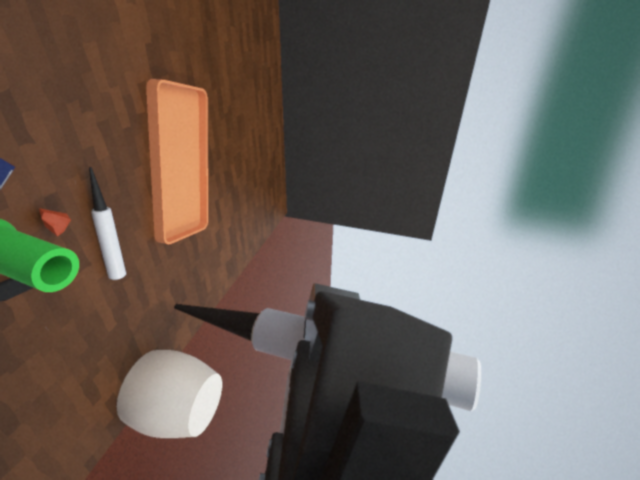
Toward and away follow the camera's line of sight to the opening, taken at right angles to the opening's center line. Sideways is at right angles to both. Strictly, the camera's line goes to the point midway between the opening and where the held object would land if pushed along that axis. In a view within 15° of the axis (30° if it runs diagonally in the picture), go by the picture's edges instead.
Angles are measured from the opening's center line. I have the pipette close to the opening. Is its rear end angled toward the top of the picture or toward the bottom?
Top
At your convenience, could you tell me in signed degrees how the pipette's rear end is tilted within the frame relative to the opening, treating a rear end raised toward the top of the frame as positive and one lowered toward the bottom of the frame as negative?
+5°
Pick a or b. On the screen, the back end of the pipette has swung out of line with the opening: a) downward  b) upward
b
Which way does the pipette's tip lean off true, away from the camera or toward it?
Away
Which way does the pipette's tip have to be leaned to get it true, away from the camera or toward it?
Toward
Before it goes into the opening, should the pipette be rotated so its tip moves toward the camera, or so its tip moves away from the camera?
It should be rotated so its tip moves toward the camera.
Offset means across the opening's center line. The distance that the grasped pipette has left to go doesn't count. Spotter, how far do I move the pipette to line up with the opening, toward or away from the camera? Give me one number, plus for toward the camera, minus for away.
-4.7 mm
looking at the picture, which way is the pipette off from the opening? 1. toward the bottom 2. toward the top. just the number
2
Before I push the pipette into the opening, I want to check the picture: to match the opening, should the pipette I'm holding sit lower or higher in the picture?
lower
